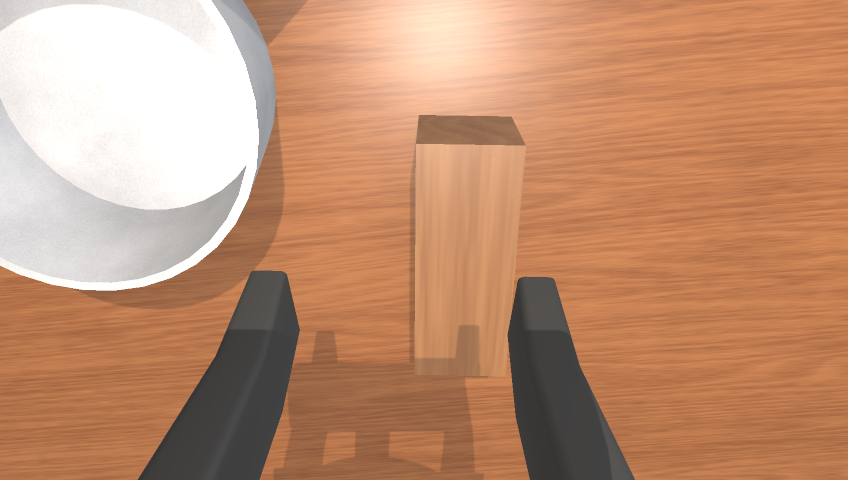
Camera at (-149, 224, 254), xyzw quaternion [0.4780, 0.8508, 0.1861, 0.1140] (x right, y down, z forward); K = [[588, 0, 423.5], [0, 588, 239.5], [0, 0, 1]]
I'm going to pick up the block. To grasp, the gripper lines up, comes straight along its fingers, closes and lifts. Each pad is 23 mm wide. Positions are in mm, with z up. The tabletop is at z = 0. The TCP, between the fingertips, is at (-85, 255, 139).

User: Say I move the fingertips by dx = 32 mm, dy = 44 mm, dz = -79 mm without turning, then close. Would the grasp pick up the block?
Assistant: No

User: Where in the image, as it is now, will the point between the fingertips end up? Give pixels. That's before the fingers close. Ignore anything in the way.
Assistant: (469, 311)

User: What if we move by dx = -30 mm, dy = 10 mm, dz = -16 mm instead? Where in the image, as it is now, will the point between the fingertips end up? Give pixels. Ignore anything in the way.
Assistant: (507, 199)

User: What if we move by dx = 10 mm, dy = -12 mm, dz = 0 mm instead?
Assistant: (336, 315)

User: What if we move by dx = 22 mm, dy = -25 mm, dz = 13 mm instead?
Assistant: (246, 361)

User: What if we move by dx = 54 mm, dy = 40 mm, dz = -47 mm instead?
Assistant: (431, 400)

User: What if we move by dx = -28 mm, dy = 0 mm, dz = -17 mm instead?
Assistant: (465, 183)

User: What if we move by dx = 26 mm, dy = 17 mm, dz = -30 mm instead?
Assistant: (413, 342)

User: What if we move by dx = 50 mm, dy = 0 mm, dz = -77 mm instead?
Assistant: (346, 295)
